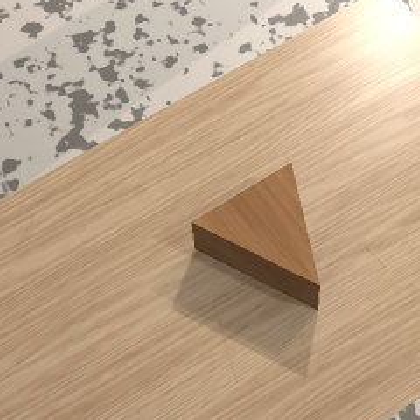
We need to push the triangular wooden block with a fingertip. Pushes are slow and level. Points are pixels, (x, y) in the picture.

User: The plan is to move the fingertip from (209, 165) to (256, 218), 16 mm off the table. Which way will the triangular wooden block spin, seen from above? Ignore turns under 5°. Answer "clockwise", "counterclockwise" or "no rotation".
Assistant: no rotation
